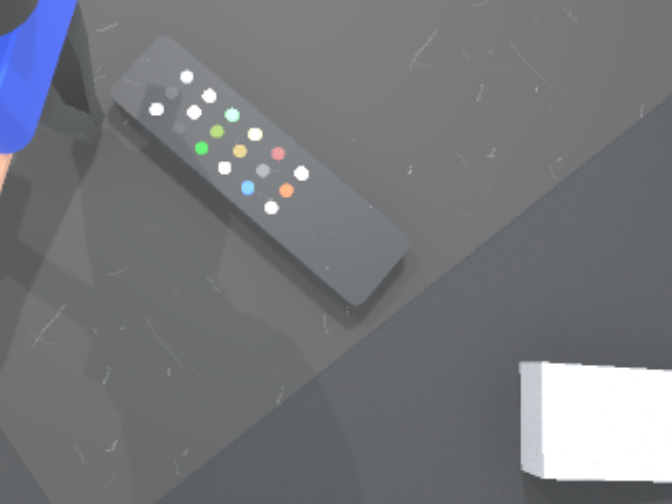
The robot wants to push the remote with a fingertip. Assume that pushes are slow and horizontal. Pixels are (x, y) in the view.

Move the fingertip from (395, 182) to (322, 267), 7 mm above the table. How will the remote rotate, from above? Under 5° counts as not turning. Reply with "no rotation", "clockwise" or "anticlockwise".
clockwise
